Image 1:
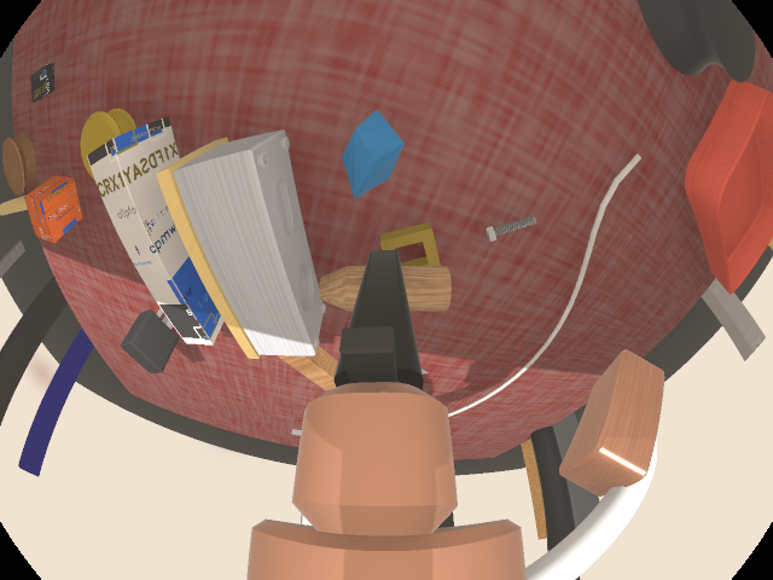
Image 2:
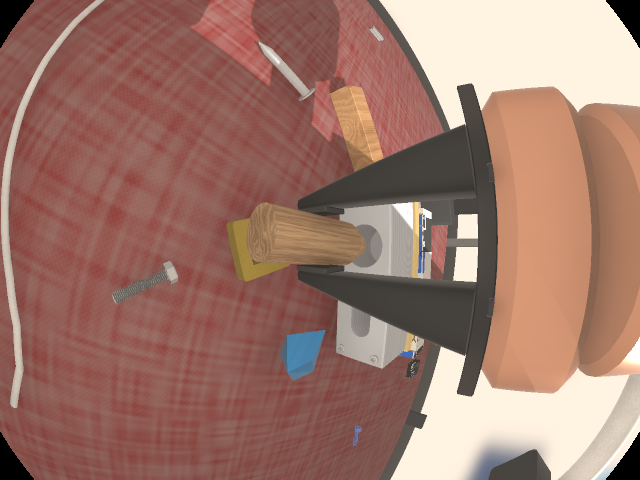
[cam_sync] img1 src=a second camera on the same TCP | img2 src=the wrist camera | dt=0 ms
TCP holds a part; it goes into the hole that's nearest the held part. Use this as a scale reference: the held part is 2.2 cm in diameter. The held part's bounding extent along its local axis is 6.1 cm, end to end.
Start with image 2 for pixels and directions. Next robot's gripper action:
Tilt the part's tail end 4.3° down in the image, pivoting on its tip. Shift the part 2 mm farther from the camera. Then slide it straight in.

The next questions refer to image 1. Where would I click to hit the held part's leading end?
[321, 288]

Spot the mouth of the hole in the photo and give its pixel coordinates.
[306, 286]

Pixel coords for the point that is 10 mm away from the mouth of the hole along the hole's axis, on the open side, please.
[325, 285]

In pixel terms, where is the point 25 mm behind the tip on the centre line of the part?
[372, 288]

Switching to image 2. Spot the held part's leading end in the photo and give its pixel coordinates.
[358, 245]

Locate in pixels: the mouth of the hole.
[363, 246]

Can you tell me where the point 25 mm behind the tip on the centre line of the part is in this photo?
[326, 241]

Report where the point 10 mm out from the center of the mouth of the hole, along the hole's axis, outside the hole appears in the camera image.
[353, 245]

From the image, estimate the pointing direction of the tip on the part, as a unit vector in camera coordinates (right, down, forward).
[0.70, 0.10, 0.70]

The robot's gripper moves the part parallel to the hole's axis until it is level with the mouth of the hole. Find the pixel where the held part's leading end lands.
[365, 246]

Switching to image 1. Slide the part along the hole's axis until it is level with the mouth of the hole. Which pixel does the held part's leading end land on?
[305, 289]

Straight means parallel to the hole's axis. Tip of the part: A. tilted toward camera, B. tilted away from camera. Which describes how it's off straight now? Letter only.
A

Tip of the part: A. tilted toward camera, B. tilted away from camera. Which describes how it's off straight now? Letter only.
A
